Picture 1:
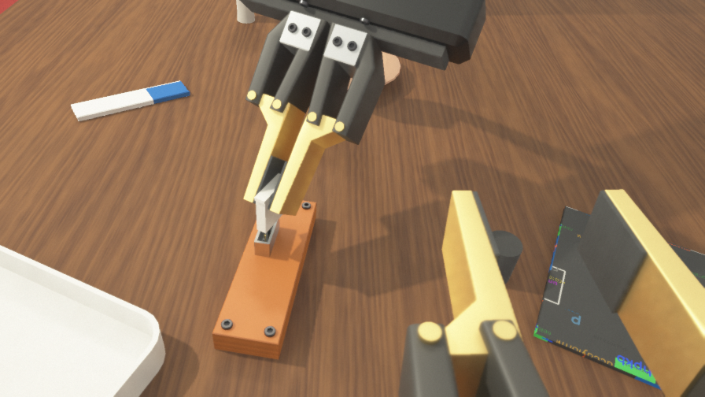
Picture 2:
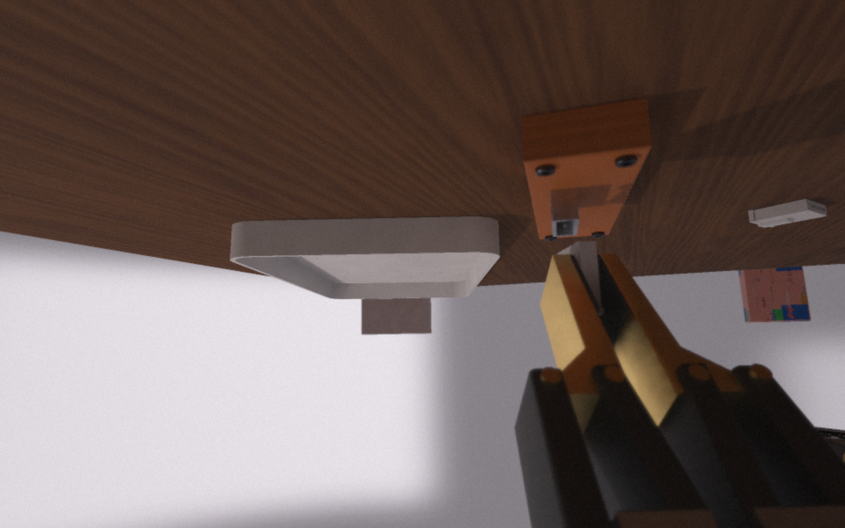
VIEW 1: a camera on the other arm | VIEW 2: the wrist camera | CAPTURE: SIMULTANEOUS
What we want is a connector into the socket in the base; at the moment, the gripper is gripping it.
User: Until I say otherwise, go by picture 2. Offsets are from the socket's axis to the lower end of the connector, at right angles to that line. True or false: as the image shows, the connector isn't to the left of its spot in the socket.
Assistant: True
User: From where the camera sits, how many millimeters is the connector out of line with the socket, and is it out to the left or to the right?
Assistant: 2.9 mm, to the right
